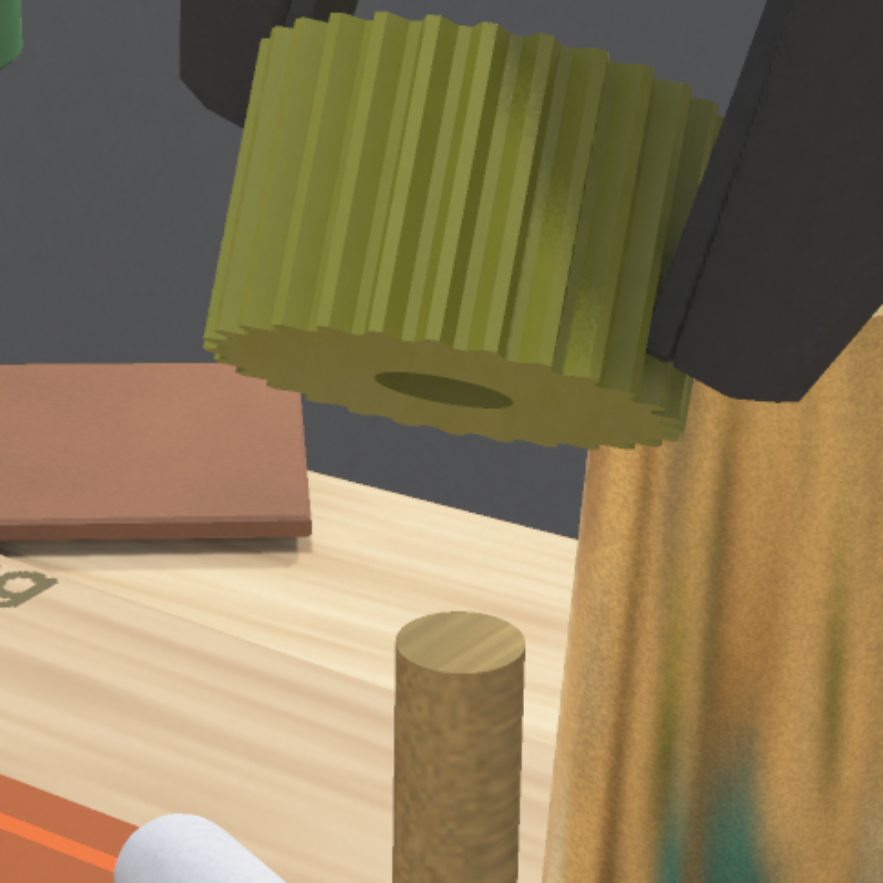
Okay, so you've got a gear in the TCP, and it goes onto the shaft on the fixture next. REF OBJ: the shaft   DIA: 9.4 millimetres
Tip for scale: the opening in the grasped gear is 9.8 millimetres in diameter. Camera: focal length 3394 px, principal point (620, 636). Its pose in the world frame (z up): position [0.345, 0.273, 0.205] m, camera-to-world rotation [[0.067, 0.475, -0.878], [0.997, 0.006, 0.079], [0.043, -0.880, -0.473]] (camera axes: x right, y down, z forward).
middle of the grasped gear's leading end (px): (443, 390)
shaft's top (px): (460, 641)
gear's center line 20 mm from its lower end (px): (494, 112)
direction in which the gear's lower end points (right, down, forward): [-0.17, 0.98, -0.12]
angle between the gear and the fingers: 27.3°
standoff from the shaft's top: 20.3 mm
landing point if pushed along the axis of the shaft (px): (438, 648)

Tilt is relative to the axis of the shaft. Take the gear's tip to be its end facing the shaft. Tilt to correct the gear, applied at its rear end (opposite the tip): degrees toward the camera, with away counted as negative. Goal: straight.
34.8°

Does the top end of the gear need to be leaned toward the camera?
Yes

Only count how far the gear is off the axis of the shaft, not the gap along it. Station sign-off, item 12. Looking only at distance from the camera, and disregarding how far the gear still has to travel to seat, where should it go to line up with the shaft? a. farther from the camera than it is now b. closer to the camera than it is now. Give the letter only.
a

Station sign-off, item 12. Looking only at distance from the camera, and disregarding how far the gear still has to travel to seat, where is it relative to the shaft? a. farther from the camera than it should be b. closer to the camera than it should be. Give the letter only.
b

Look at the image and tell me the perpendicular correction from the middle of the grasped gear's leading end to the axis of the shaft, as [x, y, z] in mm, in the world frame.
[-1.1, 1.6, 0.0]

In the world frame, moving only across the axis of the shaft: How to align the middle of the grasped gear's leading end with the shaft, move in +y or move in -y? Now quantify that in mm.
+y, 1.6 mm

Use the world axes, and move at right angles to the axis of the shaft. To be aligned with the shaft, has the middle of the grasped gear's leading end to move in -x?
yes
